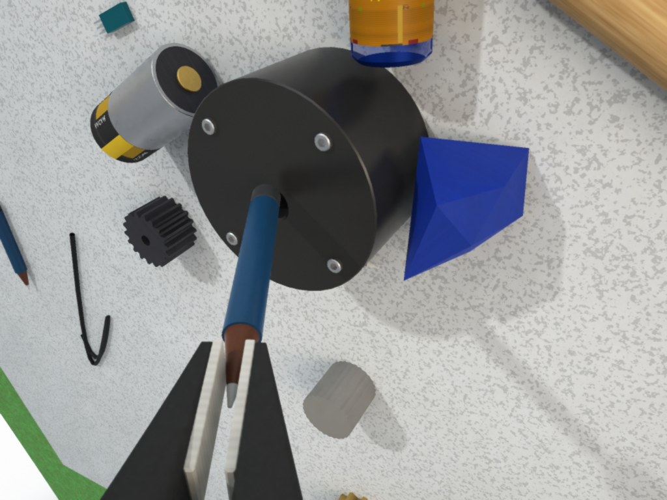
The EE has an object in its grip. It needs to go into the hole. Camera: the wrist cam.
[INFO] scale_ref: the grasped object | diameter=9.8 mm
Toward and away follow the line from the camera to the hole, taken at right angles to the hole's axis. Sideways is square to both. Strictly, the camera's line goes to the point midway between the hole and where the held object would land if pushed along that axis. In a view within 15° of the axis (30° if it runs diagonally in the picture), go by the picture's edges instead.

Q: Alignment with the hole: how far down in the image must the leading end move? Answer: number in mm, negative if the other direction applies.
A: 4

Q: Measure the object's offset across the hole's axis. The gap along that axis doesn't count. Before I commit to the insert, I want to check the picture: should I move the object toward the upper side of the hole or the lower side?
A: Move it toward the lower side in the picture.

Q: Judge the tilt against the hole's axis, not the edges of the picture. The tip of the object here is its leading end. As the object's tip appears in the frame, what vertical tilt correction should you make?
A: Tip tilted down

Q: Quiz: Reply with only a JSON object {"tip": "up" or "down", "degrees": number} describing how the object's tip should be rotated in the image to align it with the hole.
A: {"tip": "down", "degrees": 22}

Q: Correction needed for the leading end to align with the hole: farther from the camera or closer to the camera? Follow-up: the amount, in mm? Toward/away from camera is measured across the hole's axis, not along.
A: Farther, 6 mm

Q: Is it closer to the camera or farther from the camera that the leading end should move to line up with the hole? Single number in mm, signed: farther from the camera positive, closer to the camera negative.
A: 6

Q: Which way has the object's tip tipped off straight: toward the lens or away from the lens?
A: Away from the lens, by 24°.

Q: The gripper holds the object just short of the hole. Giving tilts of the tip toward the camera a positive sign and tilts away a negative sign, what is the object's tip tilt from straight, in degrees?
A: -24°
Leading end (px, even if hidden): (266, 194)
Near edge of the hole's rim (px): (281, 197)
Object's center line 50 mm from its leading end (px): (250, 289)
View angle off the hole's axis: 47°
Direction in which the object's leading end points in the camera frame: [-0.01, -0.59, 0.81]
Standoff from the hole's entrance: 5 mm
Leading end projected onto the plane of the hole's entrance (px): (275, 188)
